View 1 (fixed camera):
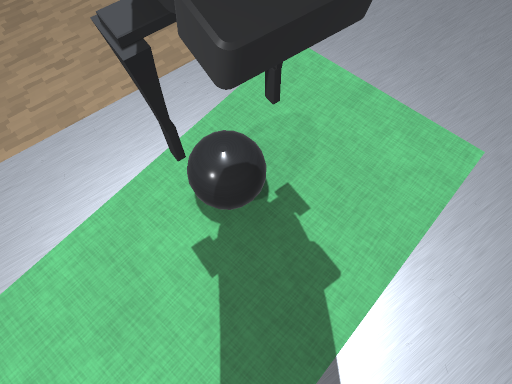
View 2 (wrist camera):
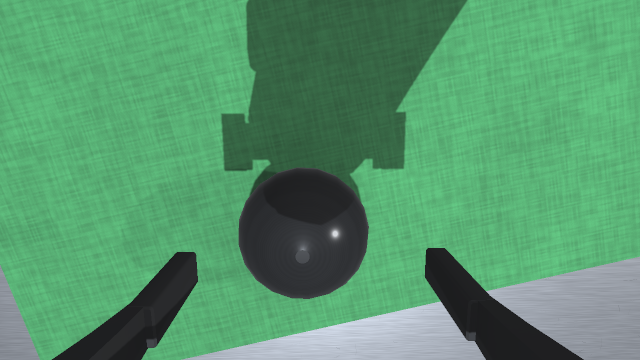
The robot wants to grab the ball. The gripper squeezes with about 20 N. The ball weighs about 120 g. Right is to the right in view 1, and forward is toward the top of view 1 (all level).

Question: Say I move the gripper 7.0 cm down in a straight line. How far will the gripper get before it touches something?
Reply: All the way
